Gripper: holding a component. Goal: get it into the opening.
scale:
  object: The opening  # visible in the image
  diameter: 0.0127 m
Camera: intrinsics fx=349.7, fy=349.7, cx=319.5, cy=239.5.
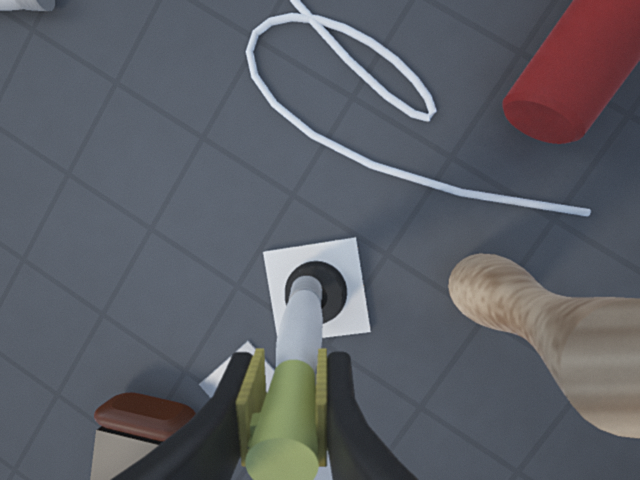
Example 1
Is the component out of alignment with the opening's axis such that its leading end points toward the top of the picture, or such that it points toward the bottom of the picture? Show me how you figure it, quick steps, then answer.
Leading end at (306, 288)
50 mm back along its center line: (294, 374)
If it were straight, that would be at (278, 325)
The difference has a component of 51.7 px toward the bottom of the picture
At about 3.64 px/mm, that's 51.7 / 3.64 = 14.2 mm
Its rear end leans asin(14.2 / 50) = 16° that way, so its leading end points toward the top of the picture
Final answer: up
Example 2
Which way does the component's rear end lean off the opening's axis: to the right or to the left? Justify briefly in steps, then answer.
Leading end at (306, 288)
50 mm back along its center line: (294, 374)
If it were straight, that would be at (278, 325)
The difference has a component of 14.1 px to the right
At about 3.65 px/mm, that's 14.1 / 3.65 = 3.9 mm
Its rear end leans asin(3.9 / 50) = 4° that way, so its leading end points to the left
Final answer: right
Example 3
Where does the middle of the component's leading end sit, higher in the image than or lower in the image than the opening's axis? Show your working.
Leading end at (306, 288), opening at (312, 297)
Gap along the axis ≈ 8.0 mm
Pushed straight in, it lands at (309, 285)
Its miss has a component of 12.1 px toward the top of the picture
Scale that way ≈ 2.3 px/mm
Offset = 12.1 / 2.3 = 5.3 mm
Final answer: higher
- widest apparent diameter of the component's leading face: 28 px
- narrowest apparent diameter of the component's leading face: 25 px
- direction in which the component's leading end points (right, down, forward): [0.03, -0.34, 0.94]
